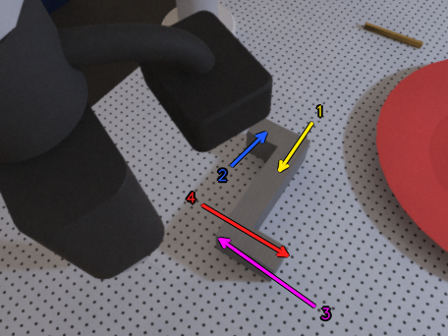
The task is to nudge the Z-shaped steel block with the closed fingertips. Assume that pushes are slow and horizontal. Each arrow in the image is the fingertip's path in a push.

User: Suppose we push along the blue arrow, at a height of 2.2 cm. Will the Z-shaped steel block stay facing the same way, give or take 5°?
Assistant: No.
